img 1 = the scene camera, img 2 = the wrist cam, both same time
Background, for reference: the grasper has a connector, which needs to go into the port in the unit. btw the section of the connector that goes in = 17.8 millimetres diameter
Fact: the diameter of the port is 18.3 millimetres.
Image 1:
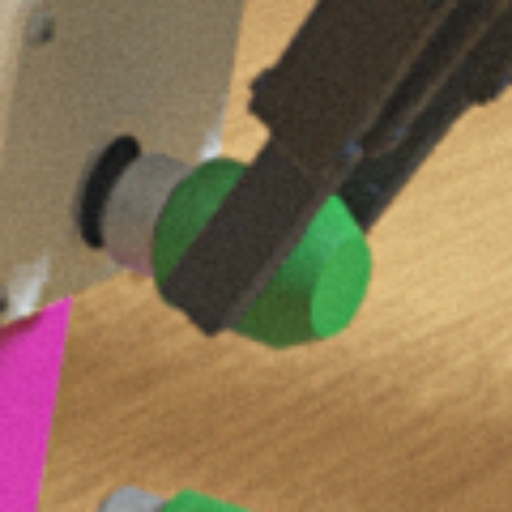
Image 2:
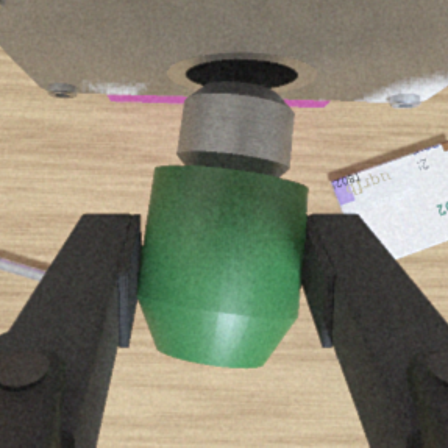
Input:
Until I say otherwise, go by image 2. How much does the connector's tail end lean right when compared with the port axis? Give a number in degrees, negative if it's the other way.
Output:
-6
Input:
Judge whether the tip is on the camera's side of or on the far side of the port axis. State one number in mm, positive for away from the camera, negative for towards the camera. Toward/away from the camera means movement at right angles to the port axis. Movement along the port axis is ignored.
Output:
1
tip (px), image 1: (125, 203)
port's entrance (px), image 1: (111, 192)
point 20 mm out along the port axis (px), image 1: (227, 231)
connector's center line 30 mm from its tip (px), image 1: (290, 266)
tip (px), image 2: (240, 92)
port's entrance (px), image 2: (241, 75)
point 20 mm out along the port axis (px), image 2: (239, 202)
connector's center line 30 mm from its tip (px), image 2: (217, 287)
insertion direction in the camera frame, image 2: [0.03, -0.96, 0.28]
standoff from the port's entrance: 3 mm
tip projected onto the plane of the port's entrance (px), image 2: (240, 77)
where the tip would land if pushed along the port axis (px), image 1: (110, 198)
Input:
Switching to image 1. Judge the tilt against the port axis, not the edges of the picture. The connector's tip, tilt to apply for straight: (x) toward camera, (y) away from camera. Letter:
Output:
x
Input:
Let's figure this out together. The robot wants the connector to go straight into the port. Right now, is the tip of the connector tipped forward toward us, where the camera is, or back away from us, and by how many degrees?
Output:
Back away from us, 5 degrees.
